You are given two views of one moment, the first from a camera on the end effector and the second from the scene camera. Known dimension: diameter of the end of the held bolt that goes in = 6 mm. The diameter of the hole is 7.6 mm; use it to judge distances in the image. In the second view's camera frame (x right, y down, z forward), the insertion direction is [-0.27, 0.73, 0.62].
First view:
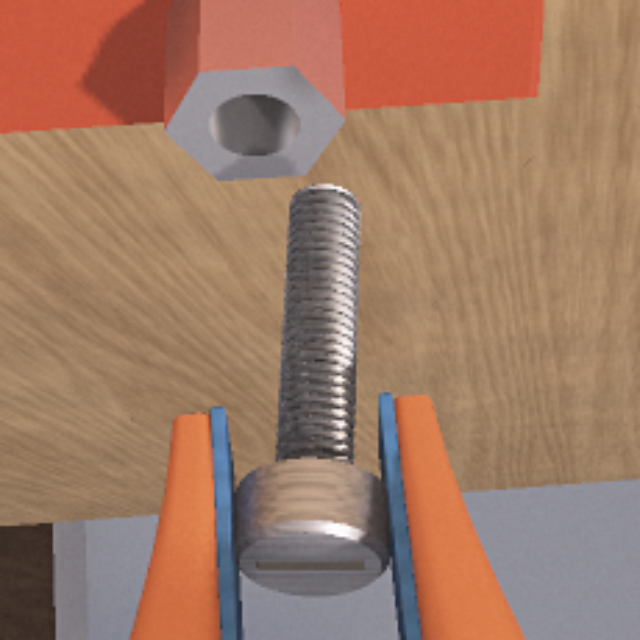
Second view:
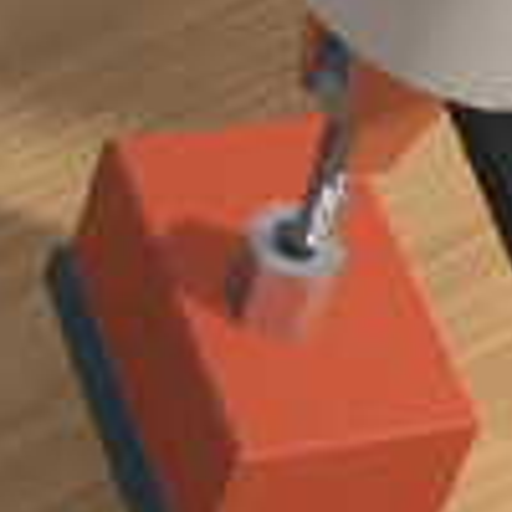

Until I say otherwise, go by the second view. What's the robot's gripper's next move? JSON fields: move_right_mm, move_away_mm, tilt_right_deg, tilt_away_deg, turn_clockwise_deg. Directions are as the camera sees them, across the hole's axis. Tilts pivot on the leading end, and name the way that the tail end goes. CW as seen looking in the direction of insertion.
{"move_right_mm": -2.0, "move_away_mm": 5.4, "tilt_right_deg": 3, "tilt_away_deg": -3, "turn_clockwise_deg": 0}
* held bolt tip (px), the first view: [325, 204]
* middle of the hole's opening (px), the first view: [254, 125]
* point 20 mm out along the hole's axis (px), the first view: [257, 317]
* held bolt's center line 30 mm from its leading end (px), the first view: [312, 526]
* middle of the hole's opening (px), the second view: [294, 239]
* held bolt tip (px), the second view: [311, 236]
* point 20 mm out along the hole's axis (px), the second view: [329, 148]
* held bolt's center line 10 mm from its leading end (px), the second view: [326, 187]
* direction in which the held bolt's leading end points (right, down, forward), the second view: [-0.24, 0.78, 0.58]
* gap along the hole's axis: 7.7 mm
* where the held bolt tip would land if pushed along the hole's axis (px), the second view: [297, 271]
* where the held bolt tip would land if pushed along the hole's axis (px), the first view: [322, 134]
